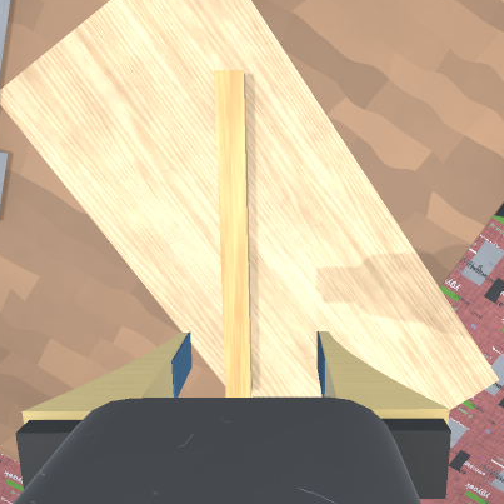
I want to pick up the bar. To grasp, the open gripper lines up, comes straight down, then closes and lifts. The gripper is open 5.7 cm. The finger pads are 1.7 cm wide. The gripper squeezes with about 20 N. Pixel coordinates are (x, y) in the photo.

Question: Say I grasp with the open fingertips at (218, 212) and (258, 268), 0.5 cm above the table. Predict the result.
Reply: A finger hits the bar on the way in.
